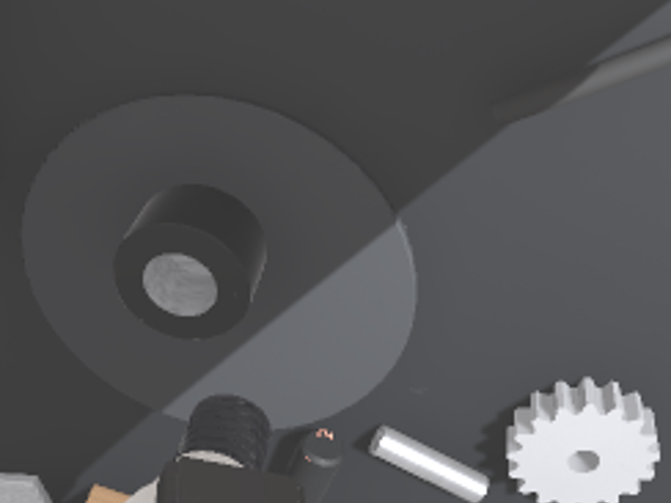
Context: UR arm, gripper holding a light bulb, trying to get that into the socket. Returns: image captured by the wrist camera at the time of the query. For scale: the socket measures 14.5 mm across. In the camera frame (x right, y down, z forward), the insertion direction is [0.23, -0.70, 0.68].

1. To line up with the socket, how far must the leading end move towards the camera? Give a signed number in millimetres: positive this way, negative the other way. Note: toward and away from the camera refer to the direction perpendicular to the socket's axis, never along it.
0.8
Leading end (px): (231, 423)
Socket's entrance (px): (179, 285)
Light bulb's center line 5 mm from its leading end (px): (225, 444)
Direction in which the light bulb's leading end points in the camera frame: [0.21, -0.66, 0.73]
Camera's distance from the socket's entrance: 15.2 cm
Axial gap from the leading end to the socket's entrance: 26.6 mm
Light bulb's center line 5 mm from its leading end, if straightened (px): (224, 445)
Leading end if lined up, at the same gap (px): (133, 380)
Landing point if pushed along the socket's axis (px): (265, 324)
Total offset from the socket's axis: 17.8 mm
